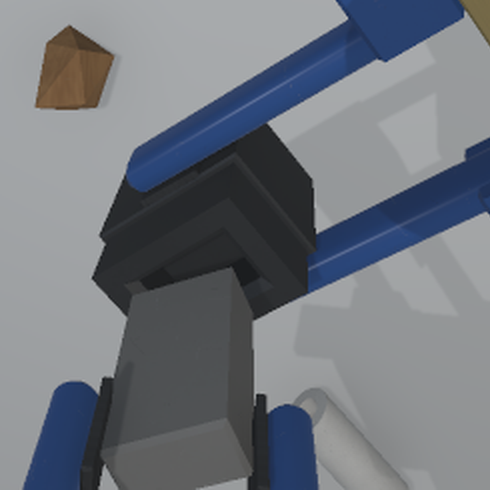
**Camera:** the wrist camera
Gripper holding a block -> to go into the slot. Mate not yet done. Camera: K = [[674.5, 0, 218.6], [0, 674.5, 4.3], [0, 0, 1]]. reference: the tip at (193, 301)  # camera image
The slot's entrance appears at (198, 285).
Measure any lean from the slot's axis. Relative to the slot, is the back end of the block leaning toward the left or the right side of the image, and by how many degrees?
Toward the right side, 3 degrees

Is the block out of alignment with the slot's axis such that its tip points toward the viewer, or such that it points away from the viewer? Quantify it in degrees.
Away, 1 deg

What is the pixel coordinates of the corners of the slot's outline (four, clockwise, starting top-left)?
(136, 287), (221, 238), (260, 283), (175, 330)

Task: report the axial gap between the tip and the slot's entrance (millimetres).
4.2 mm

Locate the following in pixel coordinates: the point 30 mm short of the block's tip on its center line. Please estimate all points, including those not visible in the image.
(178, 440)

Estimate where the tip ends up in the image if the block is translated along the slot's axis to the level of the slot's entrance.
(195, 286)

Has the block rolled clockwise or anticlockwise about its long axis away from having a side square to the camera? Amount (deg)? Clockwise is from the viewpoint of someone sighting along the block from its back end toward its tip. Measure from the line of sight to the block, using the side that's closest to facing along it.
Anticlockwise, 27 deg

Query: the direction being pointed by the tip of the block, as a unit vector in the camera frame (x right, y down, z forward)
[0.04, -0.31, 0.95]

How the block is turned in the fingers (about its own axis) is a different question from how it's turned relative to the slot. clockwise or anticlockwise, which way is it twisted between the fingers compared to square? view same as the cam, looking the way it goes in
anticlockwise

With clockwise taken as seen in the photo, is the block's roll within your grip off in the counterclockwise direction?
Yes

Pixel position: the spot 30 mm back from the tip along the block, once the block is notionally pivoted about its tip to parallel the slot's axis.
(166, 440)

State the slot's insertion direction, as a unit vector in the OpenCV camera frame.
[0.10, -0.32, 0.94]

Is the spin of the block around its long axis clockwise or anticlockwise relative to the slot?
Clockwise

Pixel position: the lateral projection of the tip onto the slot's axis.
(195, 300)
